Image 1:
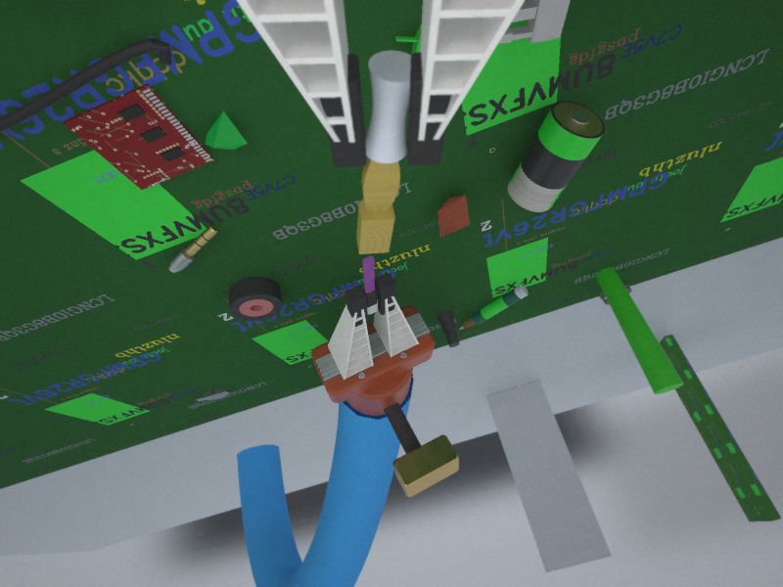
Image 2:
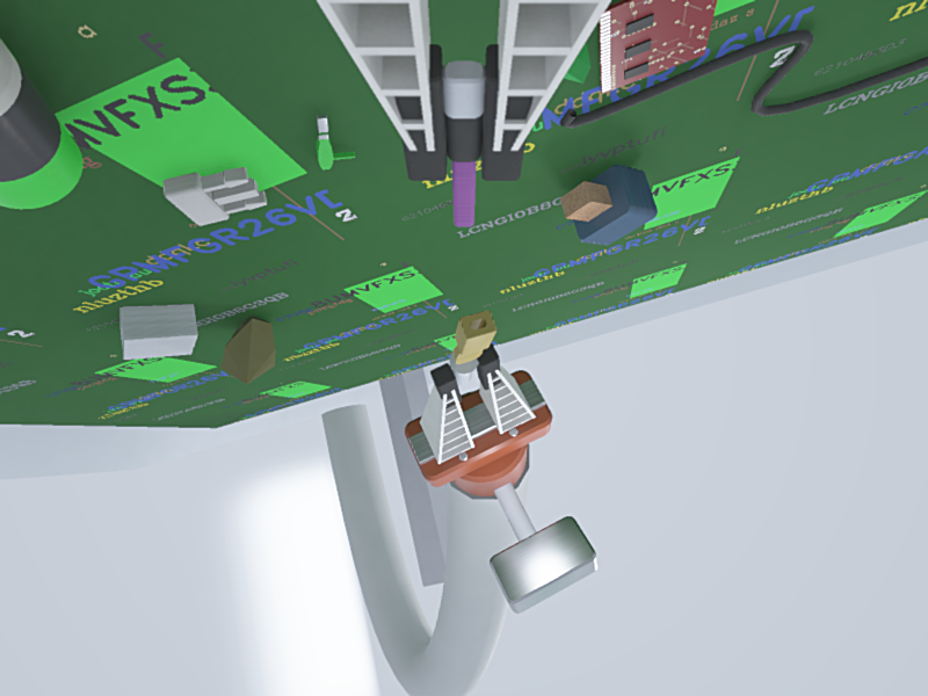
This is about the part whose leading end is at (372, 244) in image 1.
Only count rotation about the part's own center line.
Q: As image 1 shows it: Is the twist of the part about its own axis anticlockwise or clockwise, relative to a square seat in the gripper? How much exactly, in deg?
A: anticlockwise, 8 degrees

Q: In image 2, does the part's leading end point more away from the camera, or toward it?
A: toward
